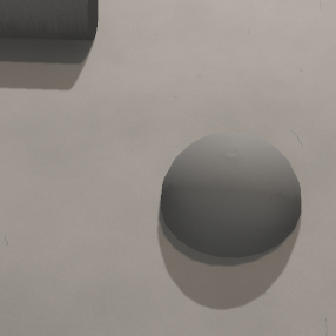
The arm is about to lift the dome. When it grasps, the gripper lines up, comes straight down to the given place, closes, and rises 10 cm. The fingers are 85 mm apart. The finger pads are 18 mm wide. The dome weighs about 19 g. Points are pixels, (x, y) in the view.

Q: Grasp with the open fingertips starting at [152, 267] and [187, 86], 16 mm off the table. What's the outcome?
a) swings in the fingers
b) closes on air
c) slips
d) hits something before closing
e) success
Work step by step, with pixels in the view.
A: Way in: clear.
The fingers overlap it by 6 mm from their tips.
They meet a corner or a slope.
That's too steep for friction to hold.
Answer: c
